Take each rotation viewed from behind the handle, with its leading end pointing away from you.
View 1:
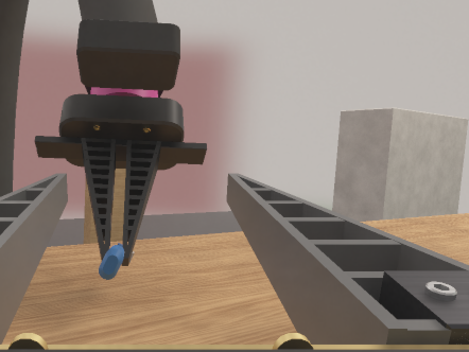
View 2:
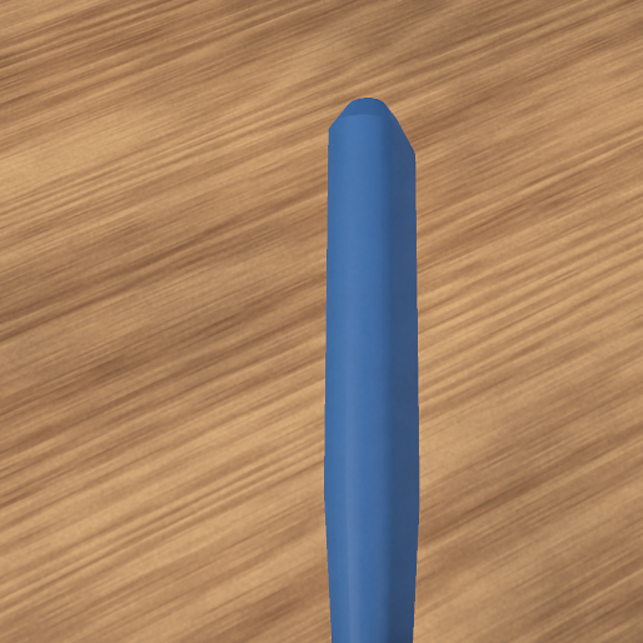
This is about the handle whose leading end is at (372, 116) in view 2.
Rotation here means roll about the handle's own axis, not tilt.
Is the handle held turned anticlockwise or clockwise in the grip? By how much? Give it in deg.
24° anticlockwise
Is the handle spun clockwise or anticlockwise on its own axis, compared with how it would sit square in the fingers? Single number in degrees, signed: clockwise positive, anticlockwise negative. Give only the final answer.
-24
